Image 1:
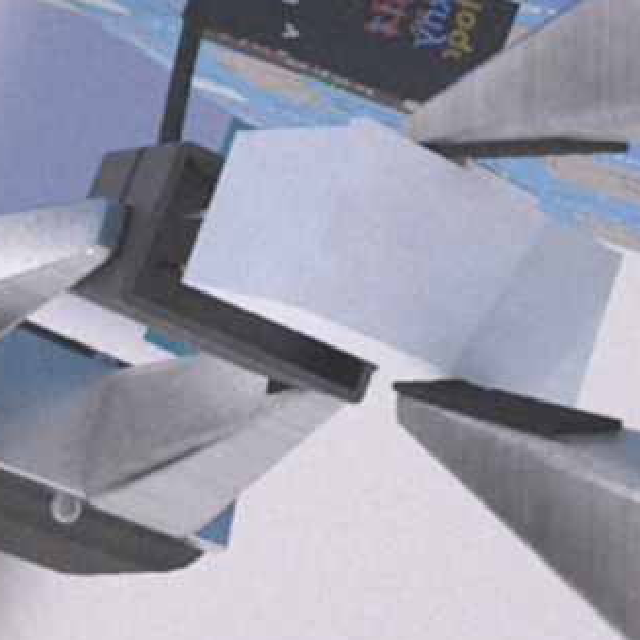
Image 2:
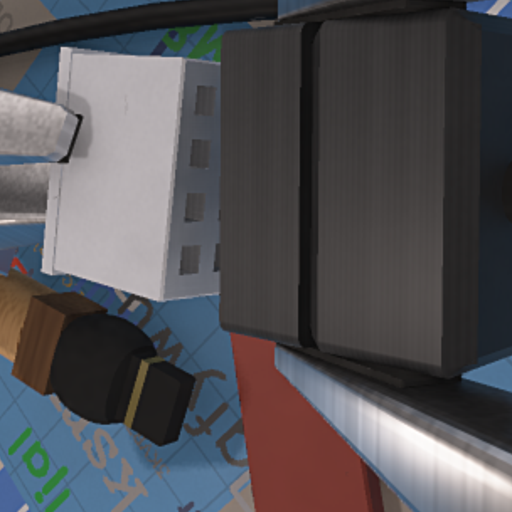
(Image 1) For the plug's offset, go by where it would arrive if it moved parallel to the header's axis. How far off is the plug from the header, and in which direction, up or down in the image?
2.2 mm up
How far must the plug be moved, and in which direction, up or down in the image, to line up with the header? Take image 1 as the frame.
2.2 mm down
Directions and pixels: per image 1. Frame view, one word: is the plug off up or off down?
up
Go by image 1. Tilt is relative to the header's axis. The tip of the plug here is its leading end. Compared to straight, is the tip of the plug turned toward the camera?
Yes
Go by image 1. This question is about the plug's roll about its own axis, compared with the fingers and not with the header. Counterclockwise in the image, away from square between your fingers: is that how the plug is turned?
No
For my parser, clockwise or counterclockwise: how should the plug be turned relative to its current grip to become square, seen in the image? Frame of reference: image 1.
counterclockwise
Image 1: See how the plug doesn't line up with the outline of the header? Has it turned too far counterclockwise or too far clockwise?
counterclockwise
